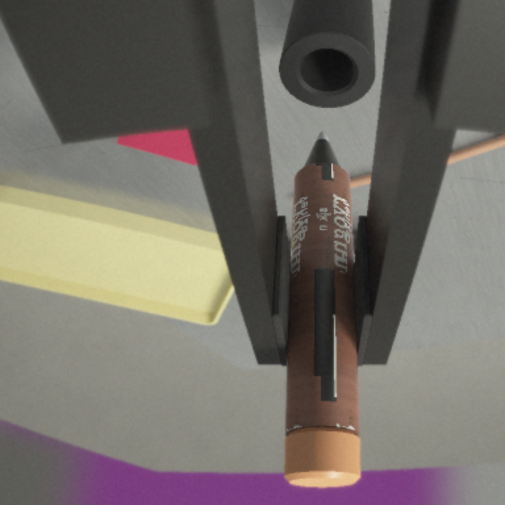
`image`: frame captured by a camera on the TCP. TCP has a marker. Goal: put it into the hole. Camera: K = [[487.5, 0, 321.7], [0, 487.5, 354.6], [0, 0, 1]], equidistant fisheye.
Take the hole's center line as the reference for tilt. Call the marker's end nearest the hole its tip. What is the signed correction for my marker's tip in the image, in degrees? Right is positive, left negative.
3°
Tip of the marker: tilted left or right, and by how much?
Left by 3°
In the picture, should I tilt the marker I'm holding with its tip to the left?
No
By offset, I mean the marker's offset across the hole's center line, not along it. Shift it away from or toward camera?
Toward
